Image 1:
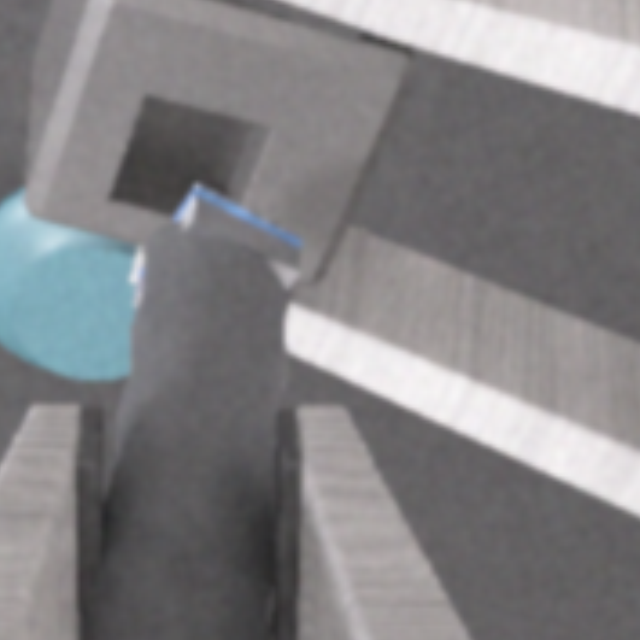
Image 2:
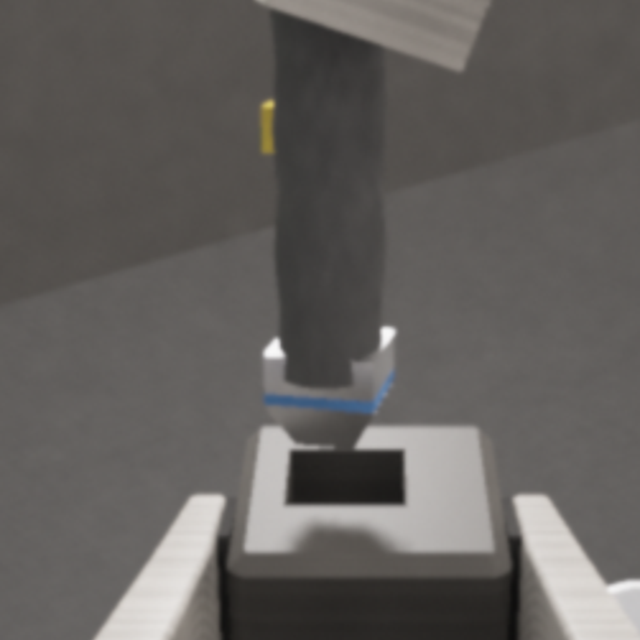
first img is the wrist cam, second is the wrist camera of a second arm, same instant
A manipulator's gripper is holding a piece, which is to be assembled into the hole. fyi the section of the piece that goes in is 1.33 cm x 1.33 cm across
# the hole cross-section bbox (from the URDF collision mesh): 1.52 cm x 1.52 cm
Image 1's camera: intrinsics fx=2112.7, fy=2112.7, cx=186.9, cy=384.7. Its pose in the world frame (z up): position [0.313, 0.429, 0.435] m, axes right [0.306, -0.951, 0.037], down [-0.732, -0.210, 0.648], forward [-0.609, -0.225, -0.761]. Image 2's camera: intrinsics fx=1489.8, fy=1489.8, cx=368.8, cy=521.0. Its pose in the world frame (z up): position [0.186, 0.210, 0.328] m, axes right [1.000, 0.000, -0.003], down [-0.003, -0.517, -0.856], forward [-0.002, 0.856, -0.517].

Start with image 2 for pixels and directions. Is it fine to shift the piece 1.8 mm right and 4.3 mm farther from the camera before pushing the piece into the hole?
No. Tilt the piece's back end 5 deg closer to the camera, pivoting on its leading end. Roll it 12 deg counterclockwise, as seen from its back end. Then make that move, and guide it straight in.
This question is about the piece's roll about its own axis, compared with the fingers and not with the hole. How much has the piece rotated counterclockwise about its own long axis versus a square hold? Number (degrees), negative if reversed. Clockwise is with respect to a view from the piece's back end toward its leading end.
-29
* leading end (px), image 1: [222, 226]
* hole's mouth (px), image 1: [189, 165]
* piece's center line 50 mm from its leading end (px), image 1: [192, 516]
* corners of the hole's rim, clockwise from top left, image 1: [146, 95], [273, 129], [231, 232], [108, 201]
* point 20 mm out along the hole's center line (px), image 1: [193, 269]
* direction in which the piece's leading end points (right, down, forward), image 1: [0.07, -0.61, 0.79]
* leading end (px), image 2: [331, 436]
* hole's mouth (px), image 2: [346, 476]
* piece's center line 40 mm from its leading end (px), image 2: [330, 110]
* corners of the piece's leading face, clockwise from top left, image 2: [309, 424], [365, 428], [353, 449], [295, 444]
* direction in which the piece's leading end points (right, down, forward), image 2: [-0.01, 0.91, 0.41]
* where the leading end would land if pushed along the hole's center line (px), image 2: [332, 492]
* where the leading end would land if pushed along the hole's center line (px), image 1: [220, 186]
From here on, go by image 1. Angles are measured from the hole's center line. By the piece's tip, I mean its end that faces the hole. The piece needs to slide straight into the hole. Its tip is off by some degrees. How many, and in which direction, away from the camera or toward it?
2 degrees, away from the camera.
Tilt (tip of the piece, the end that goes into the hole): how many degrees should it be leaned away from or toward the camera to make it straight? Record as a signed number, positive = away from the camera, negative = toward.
-2°
